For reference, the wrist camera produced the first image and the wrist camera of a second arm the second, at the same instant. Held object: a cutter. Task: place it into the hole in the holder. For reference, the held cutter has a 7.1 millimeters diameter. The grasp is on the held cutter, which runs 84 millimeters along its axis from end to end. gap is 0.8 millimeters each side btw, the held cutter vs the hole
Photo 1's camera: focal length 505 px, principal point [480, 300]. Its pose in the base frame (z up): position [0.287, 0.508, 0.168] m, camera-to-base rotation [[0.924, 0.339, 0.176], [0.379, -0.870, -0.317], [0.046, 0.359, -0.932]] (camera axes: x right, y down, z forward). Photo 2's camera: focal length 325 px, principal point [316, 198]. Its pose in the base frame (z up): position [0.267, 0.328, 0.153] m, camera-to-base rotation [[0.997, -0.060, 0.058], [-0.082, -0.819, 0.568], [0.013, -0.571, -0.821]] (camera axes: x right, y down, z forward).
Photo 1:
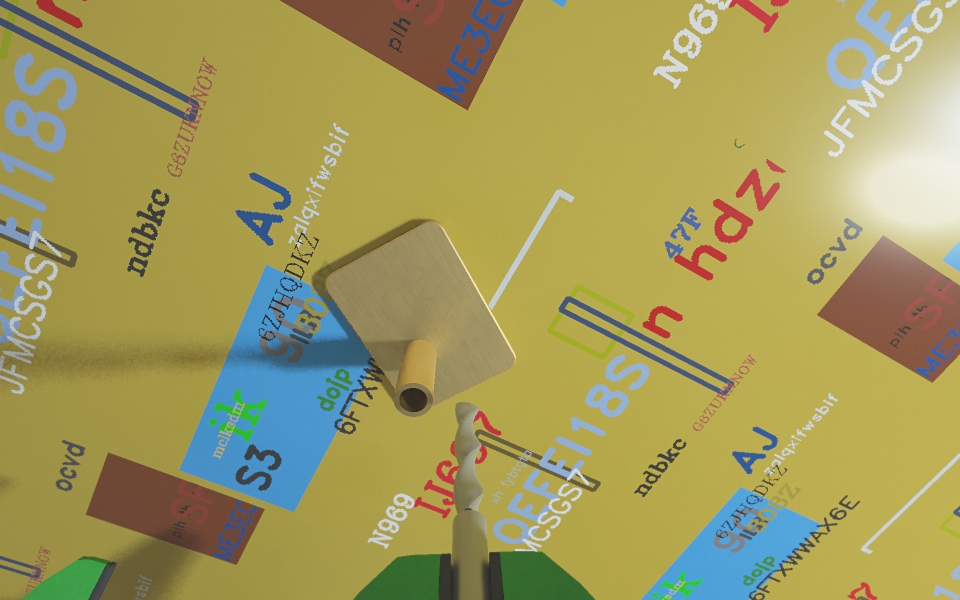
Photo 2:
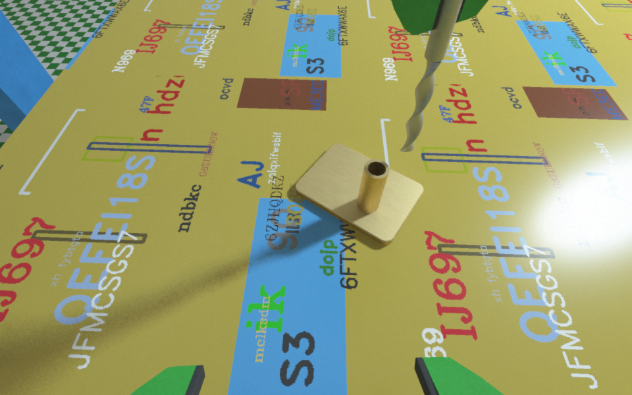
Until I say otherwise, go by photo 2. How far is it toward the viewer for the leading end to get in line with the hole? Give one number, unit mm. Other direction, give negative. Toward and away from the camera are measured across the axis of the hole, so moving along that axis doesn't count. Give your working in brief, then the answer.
Photo 2: leading end at [407, 149], hole at [376, 168]
Photo 1: leading end at [467, 407], hole at [413, 400]
Let g be the gap along the axis, d the offset away from photo 2's camera, and s the offset to the right in photo 2
s ≈ 11.0 mm
In photo 2 it looks 12.0 mm out along the axis: 0.66 g + 0.75 d - 0.04 s = 12.0
In photo 1 it looks 0.1 mm out along the axis: 0.54 g - 0.67 d + 0.51 s = 0.1
Solving: g = 5.0 mm, d = 12.2 mm
So: +12.2
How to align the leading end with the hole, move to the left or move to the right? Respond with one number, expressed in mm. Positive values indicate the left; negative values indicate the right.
+11.0
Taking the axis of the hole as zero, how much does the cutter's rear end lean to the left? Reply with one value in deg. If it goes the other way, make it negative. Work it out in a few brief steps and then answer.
Leading end at [407, 149]
50 mm back along its center line: [436, 47]
If it were straight, that would be at [441, 50]
The difference has a component of 5.2 px to the left
At about 2.93 px/mm, that's 5.2 / 2.93 = 1.8 mm
Its rear end leans asin(1.8 / 50) = 2° that way, so its leading end points to the right
So: +2
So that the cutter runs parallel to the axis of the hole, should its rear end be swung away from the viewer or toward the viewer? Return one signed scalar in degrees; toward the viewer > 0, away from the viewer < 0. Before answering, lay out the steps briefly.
Leading end at [407, 149]
50 mm back along its center line: [436, 47]
If it were straight, that would be at [441, 50]
The difference has a component of 1.4 px away from the viewer
At about 1.54 px/mm, that's 1.4 / 1.54 = 0.9 mm
Its rear end leans asin(0.9 / 50) = 1° that way, so its leading end points toward the viewer
So: +1
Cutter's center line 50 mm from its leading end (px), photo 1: [469, 535]
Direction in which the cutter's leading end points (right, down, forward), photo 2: [0.01, 0.59, 0.80]
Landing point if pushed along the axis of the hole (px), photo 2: [404, 156]
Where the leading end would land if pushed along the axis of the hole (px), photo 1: [466, 397]
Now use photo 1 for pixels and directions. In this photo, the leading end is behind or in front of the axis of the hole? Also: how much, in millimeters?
In front, 1.5 mm
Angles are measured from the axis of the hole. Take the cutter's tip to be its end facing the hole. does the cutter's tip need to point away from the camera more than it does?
no
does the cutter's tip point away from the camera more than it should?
yes
